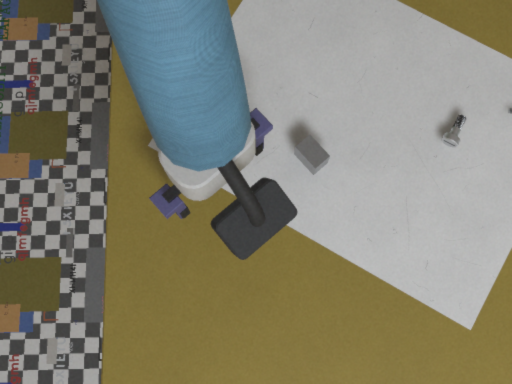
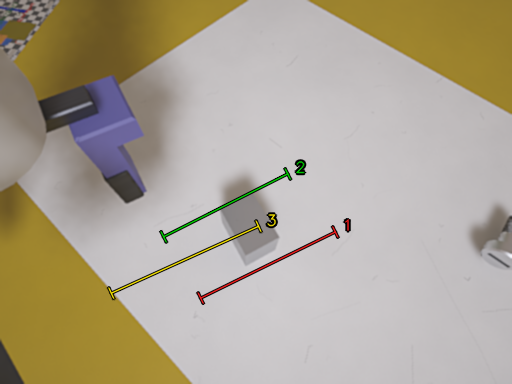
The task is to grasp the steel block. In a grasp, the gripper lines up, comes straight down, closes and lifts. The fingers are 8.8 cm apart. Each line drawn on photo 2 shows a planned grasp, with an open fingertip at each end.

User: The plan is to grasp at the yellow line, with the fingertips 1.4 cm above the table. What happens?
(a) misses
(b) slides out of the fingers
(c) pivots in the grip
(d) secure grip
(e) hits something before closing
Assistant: e
